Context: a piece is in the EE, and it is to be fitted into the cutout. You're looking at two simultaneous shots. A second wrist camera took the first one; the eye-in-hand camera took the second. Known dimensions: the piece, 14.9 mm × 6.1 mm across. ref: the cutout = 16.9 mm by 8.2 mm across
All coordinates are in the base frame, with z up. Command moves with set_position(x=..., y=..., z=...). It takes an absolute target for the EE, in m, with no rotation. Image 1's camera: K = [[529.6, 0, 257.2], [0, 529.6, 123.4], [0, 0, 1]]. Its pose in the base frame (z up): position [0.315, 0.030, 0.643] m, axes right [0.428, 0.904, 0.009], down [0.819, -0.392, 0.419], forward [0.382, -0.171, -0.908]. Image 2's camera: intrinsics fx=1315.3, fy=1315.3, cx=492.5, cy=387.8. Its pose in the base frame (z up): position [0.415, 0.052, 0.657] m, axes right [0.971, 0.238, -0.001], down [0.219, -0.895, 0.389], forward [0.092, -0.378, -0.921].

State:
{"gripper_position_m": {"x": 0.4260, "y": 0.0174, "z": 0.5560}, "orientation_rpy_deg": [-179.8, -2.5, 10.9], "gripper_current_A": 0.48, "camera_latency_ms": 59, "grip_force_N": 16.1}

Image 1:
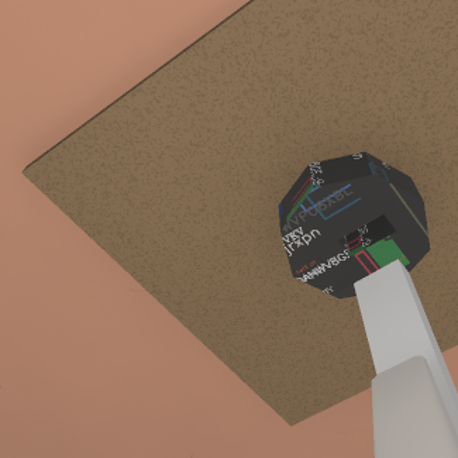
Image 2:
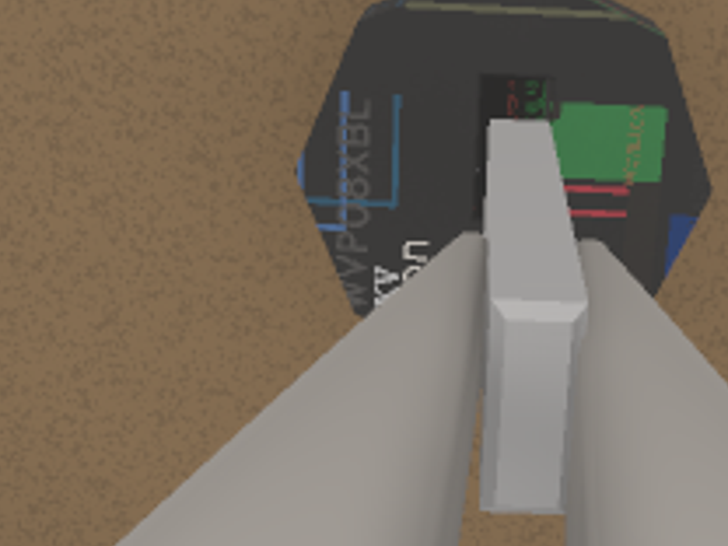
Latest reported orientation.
[-179.8, -2.5, 10.9]
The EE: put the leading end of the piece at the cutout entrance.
set_position(x=0.4260, y=0.0173, z=0.5374)
